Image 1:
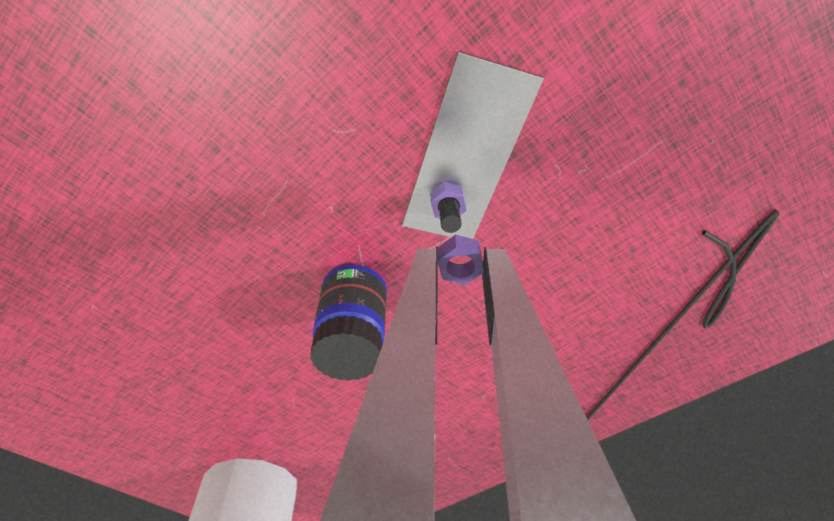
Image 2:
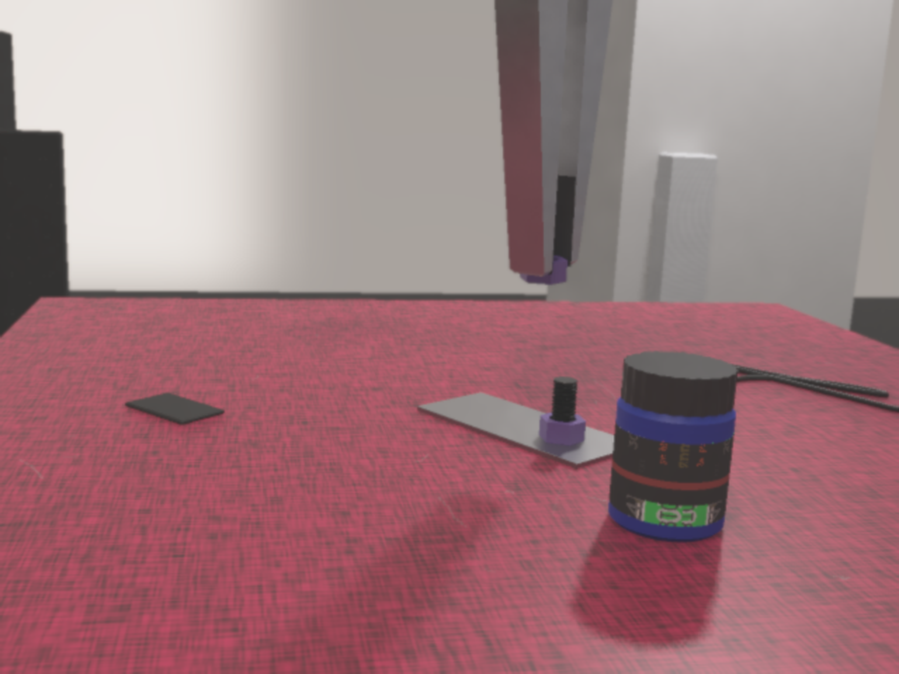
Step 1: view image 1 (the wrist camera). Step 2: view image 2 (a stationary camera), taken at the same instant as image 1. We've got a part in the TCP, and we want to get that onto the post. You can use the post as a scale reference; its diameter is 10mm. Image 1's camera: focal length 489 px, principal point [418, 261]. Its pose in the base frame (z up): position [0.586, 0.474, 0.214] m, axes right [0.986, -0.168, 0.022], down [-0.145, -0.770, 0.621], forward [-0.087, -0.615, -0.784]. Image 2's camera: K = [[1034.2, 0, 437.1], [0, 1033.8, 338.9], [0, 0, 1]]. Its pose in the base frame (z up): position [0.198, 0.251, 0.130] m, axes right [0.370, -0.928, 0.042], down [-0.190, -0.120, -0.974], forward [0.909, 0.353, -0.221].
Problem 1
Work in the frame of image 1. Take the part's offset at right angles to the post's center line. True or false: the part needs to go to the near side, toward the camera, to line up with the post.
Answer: False
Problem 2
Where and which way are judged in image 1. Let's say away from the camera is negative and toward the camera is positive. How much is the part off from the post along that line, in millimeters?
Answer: +12.4 mm
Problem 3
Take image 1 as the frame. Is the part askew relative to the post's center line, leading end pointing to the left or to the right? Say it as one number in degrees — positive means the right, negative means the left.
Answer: 3.1
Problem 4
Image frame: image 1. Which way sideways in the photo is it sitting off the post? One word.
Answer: right
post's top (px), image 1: [451, 224]
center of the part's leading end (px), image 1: [460, 253]
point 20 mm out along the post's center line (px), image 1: [454, 250]
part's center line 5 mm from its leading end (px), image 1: [460, 261]
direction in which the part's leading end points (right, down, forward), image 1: [0.03, -0.62, 0.78]
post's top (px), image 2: [565, 379]
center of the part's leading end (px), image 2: [543, 280]
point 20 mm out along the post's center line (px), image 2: [569, 329]
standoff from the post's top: 38.0 mm
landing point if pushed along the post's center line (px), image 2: [536, 374]
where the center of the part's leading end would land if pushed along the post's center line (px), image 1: [452, 201]
